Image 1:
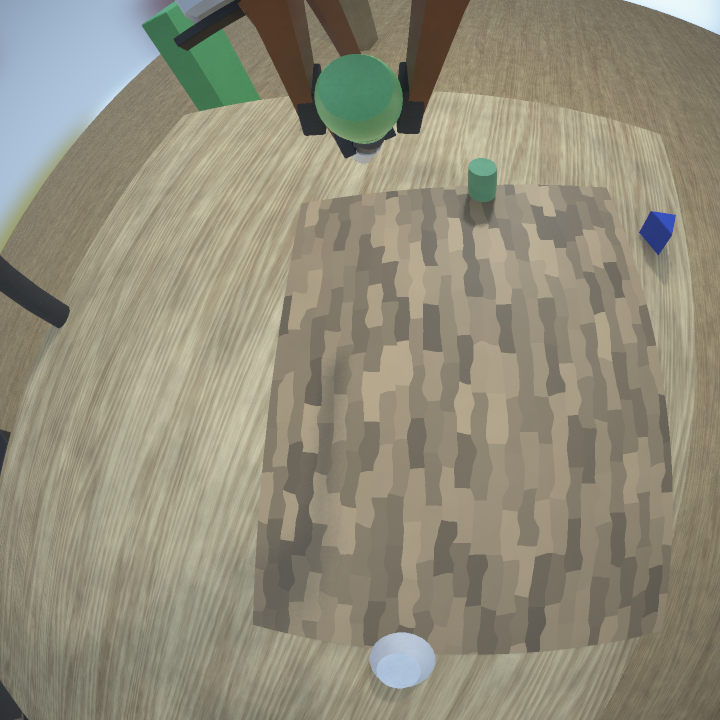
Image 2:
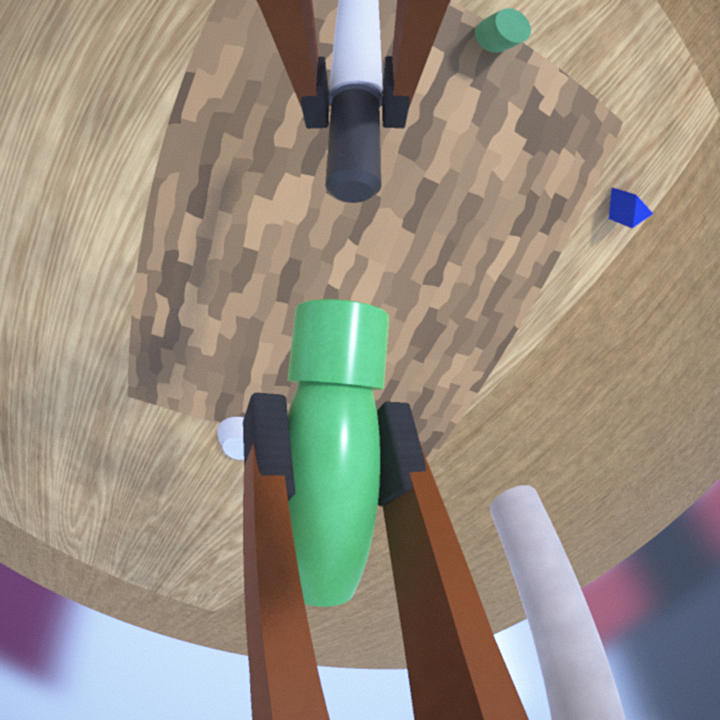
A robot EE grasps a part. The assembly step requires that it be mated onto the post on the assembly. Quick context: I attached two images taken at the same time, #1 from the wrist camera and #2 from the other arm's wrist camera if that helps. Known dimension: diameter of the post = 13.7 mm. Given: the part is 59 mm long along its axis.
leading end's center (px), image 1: (364, 117)
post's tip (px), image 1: (369, 134)
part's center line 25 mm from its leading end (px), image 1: (361, 108)
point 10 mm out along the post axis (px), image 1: (370, 131)
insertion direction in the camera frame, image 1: [-0.01, -0.46, 0.89]
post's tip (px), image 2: (353, 192)
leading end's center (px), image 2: (342, 312)
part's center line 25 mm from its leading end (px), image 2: (331, 435)
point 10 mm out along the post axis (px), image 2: (352, 227)
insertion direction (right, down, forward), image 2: [0.01, -0.99, 0.15]
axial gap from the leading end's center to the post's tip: 31 mm
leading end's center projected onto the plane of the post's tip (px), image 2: (345, 184)
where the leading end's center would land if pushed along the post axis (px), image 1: (362, 129)
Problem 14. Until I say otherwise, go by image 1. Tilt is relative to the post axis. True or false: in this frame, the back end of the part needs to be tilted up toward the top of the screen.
True
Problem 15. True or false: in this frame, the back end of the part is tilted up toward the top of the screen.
False
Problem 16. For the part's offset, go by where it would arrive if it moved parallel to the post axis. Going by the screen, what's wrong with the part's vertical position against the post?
It's high
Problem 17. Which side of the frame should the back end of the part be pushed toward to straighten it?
Right
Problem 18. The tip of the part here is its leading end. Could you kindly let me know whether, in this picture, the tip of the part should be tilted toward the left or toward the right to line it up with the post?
The tip should be tilted toward the left.
